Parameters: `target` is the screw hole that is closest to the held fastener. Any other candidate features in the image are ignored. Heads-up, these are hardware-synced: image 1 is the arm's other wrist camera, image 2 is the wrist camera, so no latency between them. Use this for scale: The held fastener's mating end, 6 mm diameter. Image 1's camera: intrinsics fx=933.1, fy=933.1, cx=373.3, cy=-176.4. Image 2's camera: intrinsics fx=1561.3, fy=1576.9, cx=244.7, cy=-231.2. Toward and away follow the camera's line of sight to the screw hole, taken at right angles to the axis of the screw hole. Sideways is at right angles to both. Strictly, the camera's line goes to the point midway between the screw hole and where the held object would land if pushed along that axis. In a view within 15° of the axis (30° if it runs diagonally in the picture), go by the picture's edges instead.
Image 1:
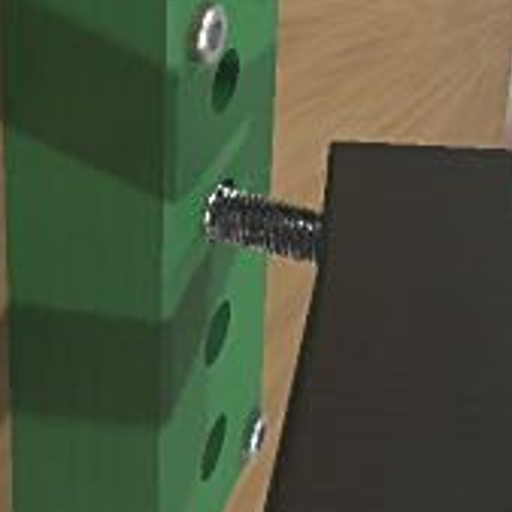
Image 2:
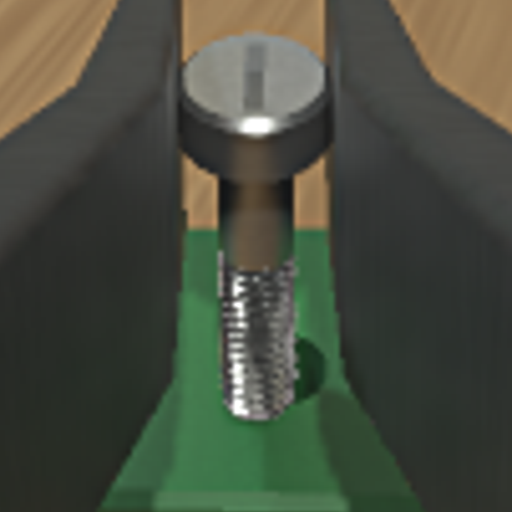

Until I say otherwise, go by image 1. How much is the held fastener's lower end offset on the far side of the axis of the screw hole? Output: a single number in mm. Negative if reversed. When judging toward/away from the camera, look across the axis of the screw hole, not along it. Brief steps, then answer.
Image 1: tip at [212, 211], screw hole at [221, 210]
Image 2: tip at [258, 394], screw hole at [282, 368]
Let g be the gap along the axis, d the offset away from image 1's camera, and s the offset downward in image 1
s ≈ 0.3 mm
In image 1 it looks -1.0 mm out along the axis: 0.95 g + 0.32 d = -1.0
In image 2 it looks -1.9 mm across the axis (right is positive): 0.63 d + 0.78 s = -1.9
Solving: g = 0.1 mm, d = -3.4 mm
So: -3.4
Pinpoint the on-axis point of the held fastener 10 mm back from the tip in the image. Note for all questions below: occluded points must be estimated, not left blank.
[294, 231]
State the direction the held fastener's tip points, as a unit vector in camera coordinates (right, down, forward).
[-0.96, -0.12, 0.25]
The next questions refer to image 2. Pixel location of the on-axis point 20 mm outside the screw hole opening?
[281, 172]
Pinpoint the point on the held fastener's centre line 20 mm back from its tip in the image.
[255, 196]
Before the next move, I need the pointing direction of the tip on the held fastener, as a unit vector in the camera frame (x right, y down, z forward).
[0.01, 0.90, 0.43]
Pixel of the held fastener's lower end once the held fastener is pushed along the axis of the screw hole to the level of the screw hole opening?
[258, 395]
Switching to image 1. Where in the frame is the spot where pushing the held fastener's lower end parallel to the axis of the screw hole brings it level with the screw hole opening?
[211, 211]
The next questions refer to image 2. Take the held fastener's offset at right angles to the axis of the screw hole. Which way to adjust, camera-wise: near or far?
Far.
